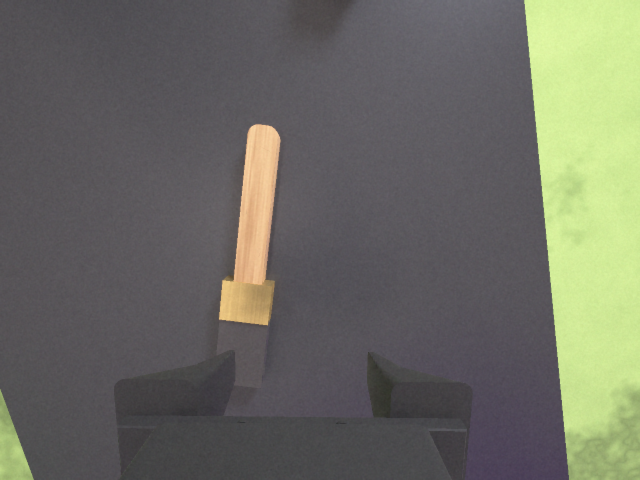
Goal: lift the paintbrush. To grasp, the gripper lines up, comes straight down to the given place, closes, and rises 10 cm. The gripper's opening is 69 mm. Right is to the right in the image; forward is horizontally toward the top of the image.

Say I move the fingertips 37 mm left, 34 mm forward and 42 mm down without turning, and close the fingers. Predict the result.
It's held firmly, and lifts cleanly.
